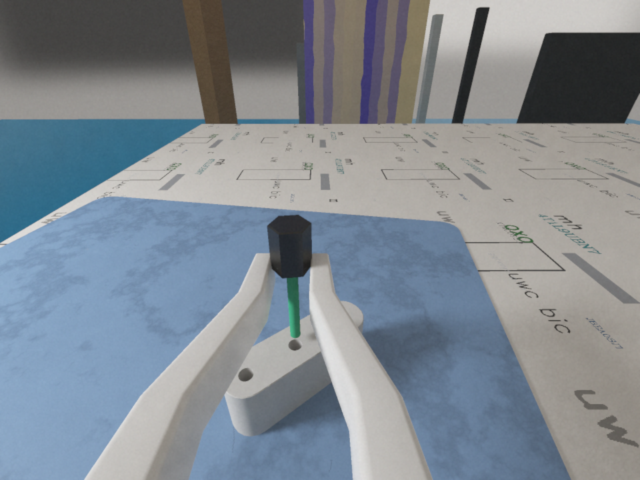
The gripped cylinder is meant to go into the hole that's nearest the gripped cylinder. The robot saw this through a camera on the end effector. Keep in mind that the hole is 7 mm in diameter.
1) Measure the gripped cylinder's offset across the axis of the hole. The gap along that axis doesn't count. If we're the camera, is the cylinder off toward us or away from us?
away from us
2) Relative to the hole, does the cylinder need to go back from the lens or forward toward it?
Forward toward the lens, 3 mm.
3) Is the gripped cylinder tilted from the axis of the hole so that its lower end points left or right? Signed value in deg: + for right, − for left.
0
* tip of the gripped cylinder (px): (295, 334)
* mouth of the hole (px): (295, 344)
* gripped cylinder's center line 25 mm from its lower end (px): (293, 296)
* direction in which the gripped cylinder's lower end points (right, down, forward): [0.00, 0.86, 0.52]
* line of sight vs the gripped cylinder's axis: 42°
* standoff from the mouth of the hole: 4 mm
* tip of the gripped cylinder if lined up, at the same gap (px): (294, 338)
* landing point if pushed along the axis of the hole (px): (295, 340)
